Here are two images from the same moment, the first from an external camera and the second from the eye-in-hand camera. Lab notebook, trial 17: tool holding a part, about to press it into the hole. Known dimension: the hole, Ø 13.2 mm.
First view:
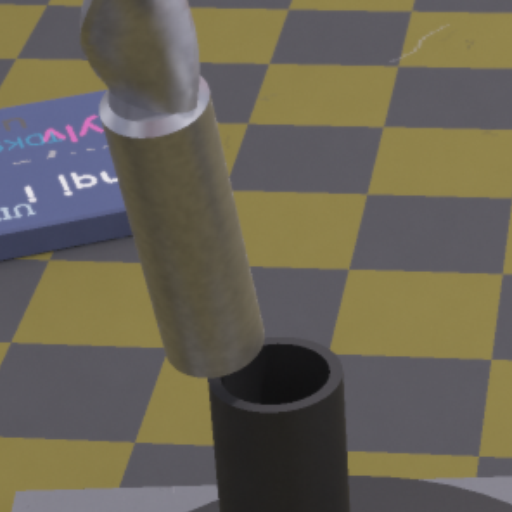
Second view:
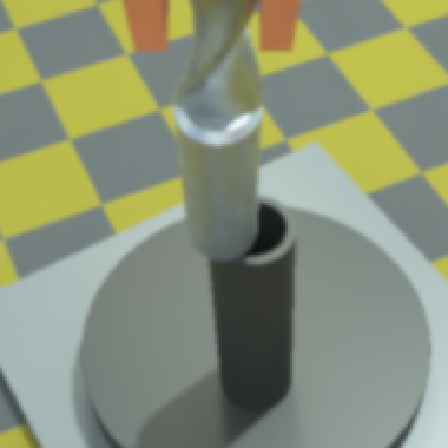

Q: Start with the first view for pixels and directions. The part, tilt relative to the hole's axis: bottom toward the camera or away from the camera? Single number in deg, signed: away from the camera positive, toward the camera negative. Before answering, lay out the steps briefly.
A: If it were straight, the part would be seen about 57° from end-on
It's seen about 46° from end-on
Its rear end leans 57 - 46 = 11° toward the camera, so its bottom points away from the camera
=> +11
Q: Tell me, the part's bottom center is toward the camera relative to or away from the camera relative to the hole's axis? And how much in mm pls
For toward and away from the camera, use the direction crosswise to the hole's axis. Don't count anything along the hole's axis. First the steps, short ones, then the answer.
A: The first view: bottom at [216, 348], hole at [275, 373]
The second view: bottom at [221, 231], hole at [251, 228]
Let g be the gap along the axis, d the offset away from the first view's camera, and s the offset to the right in the first view
s ≈ -6.8 mm
In the first view it looks 3.5 mm out along the axis: 0.83 g + 0.55 d + 0.01 s = 3.5
In the second view it looks -5.1 mm across the axis (right is positive): -0.58 d + 0.82 s = -5.1
Solving: g = 4.8 mm, d = -0.8 mm
=> Toward, 0.8 mm
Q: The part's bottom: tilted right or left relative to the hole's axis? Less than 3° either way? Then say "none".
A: Right
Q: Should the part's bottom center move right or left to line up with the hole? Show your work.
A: Bottom at [216, 348], hole at [275, 373]
Gap along the axis ≈ 4.8 mm
Pushed straight in, it lands at [219, 381]
Its miss has a component of 56.5 px left
Scale that way ≈ 8.36 px/mm
Offset = 56.5 / 8.36 = 6.8 mm
=> Right
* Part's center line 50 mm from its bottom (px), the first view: [131, 11]
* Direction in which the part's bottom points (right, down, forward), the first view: [0.12, 0.71, 0.69]
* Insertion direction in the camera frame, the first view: [0.03, 0.85, 0.52]
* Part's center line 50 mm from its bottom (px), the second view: [216, 51]
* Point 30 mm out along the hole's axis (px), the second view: [246, 102]
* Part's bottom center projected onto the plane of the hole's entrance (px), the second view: [223, 249]
